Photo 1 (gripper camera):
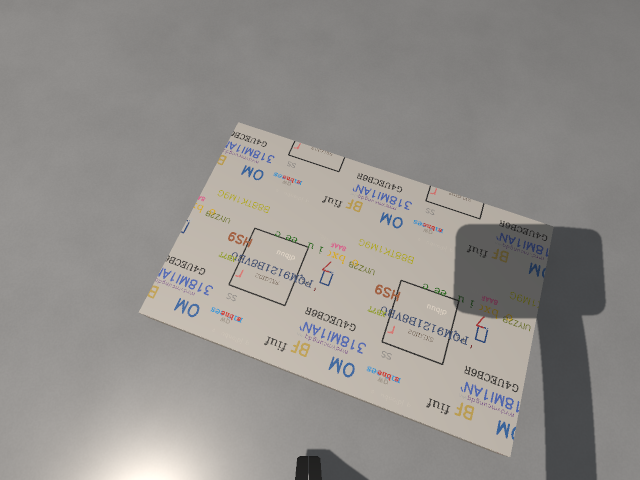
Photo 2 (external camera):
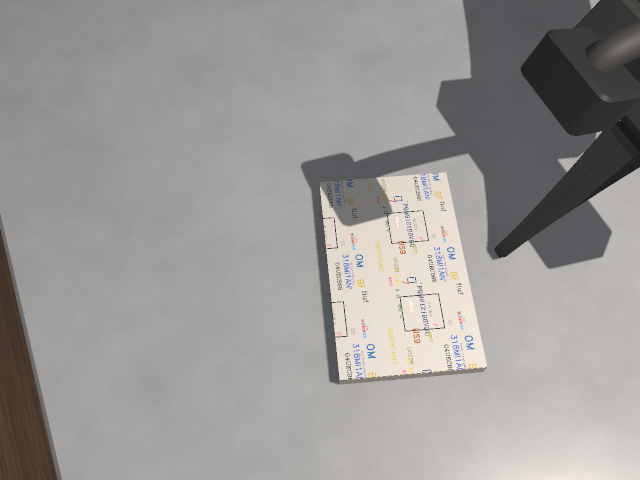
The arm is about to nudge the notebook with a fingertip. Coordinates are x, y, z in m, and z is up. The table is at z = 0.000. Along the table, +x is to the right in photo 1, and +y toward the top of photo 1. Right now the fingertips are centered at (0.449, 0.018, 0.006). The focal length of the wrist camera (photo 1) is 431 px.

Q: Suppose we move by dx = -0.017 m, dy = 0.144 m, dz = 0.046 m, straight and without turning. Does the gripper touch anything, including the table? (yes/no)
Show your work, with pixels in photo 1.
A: Path of the gripper's tip: (308, 461) to (268, 58)
Height above the table: 0.006 m to 0.052 m
Nothing is in the way.
Answer: no

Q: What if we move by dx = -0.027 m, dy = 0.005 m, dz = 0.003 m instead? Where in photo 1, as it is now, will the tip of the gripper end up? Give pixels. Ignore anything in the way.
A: (233, 447)

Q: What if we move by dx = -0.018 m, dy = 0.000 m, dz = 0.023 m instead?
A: (252, 471)

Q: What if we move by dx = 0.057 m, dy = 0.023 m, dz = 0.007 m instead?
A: (463, 393)

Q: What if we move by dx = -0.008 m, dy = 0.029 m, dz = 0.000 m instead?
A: (289, 378)

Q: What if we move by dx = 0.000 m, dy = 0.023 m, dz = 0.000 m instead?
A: (309, 393)
